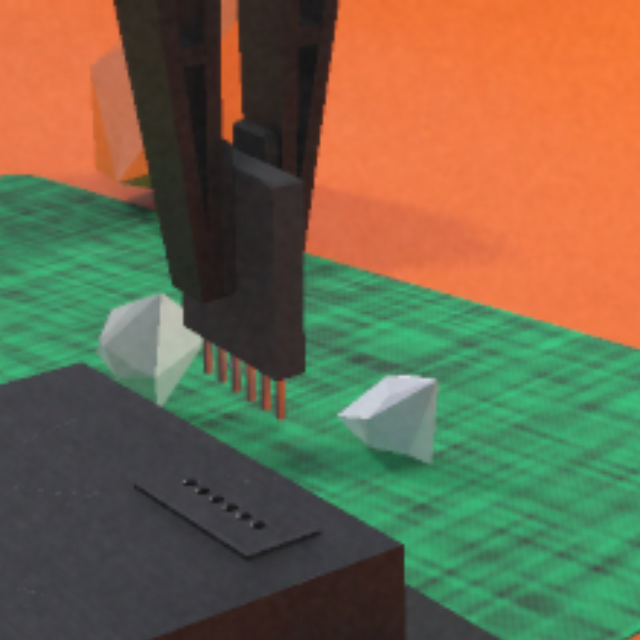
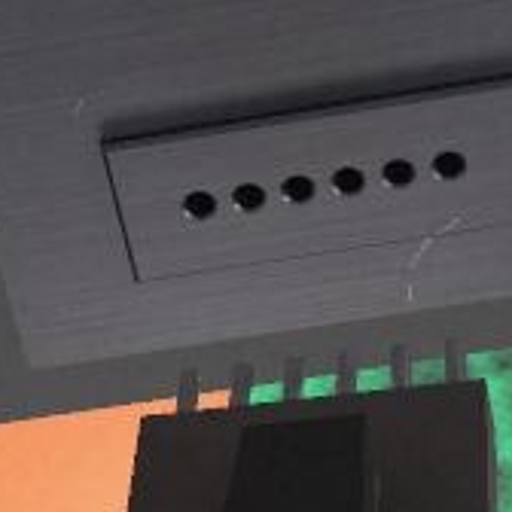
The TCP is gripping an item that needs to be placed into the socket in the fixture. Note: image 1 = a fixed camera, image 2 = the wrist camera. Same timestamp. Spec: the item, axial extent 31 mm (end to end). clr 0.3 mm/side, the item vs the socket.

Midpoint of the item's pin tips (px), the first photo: (243, 394)
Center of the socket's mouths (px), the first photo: (224, 503)
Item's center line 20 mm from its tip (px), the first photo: (239, 248)
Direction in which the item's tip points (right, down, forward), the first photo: [0.00, 0.83, 0.56]
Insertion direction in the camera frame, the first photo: [0.04, 0.85, 0.52]
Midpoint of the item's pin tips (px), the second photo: (321, 361)
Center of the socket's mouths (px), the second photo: (323, 186)
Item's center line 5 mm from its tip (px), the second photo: (318, 409)
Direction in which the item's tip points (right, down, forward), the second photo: [0.09, -0.59, 0.80]
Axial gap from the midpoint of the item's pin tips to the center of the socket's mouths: 15.1 mm
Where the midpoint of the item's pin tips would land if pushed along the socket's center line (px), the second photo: (316, 232)
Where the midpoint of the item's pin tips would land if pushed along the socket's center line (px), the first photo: (251, 498)
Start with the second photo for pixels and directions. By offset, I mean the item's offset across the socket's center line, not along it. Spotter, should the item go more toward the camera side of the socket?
Yes
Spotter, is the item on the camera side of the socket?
No
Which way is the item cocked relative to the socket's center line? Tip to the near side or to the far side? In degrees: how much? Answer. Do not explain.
1° to the near side
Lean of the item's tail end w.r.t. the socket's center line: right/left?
Left
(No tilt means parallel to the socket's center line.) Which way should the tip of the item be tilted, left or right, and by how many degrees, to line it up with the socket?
Left, 4 degrees
